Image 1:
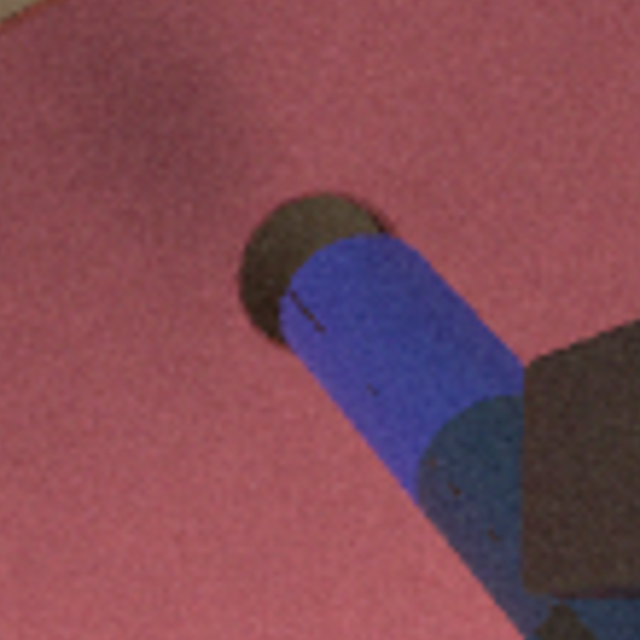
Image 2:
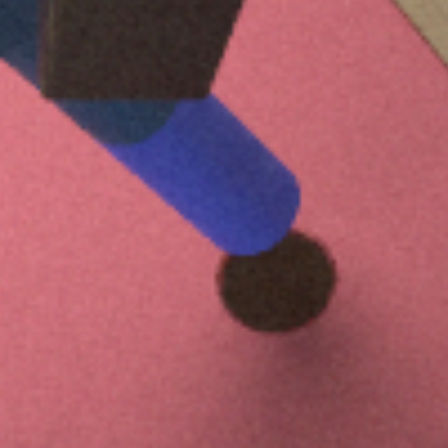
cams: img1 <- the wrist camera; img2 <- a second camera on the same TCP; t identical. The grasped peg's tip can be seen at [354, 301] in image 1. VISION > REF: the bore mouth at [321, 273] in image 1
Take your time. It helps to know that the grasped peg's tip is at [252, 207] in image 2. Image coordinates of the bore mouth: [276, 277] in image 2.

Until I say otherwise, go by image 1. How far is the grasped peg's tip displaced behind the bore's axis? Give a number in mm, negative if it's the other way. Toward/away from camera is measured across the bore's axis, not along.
-1.5

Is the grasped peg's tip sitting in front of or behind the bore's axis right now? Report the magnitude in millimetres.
in front, 1.5 mm

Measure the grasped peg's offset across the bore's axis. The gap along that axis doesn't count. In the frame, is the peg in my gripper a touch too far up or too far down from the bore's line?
down

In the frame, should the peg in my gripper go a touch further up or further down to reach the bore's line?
up

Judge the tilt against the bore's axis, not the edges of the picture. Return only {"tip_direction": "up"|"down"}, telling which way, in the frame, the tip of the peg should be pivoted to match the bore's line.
{"tip_direction": "down"}
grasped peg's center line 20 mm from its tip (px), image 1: [513, 484]
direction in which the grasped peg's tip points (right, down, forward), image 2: [0.50, 0.39, 0.77]
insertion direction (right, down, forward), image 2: [0.23, 0.42, 0.88]
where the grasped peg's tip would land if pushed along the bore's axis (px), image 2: [266, 256]
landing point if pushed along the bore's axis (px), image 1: [286, 285]
